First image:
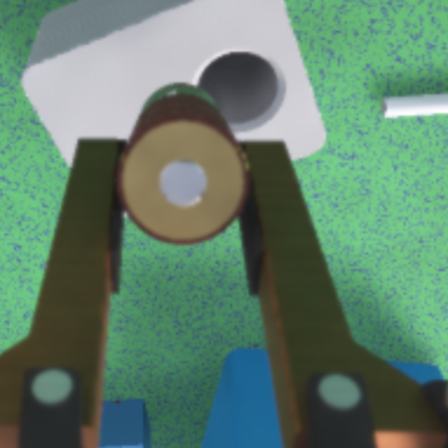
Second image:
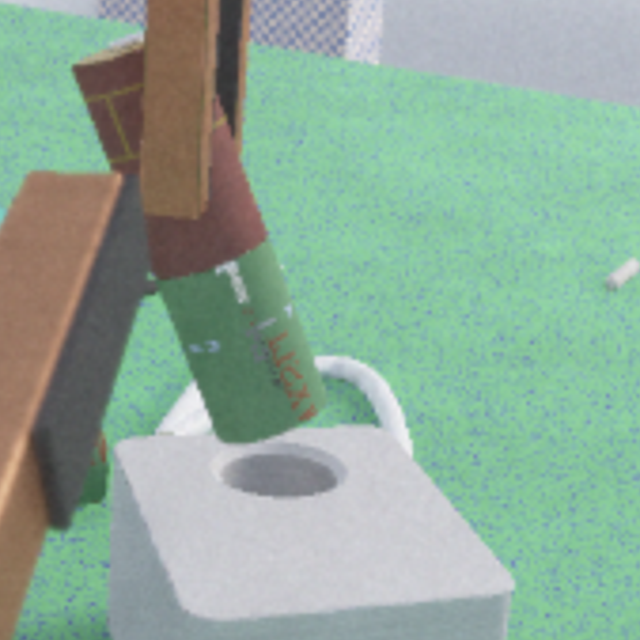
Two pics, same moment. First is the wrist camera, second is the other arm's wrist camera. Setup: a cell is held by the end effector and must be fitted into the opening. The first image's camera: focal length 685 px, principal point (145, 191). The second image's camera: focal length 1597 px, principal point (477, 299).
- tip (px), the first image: (179, 123)
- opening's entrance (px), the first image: (238, 92)
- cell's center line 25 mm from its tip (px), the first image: (180, 138)
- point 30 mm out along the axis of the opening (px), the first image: (249, 152)
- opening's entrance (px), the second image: (279, 468)
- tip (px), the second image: (273, 418)
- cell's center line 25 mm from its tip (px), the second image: (224, 291)
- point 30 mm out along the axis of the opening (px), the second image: (290, 320)
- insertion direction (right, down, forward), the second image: [-0.10, 0.95, 0.30]
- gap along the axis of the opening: 1.69 cm
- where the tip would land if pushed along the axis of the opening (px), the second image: (267, 504)
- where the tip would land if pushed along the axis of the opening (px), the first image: (178, 92)

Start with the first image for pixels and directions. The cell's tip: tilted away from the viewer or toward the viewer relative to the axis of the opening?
away

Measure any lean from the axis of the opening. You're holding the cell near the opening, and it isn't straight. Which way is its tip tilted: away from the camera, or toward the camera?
away

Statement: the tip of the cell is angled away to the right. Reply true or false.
false

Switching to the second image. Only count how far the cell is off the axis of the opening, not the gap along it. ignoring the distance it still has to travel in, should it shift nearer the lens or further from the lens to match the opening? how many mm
further from the lens, 16.4 mm
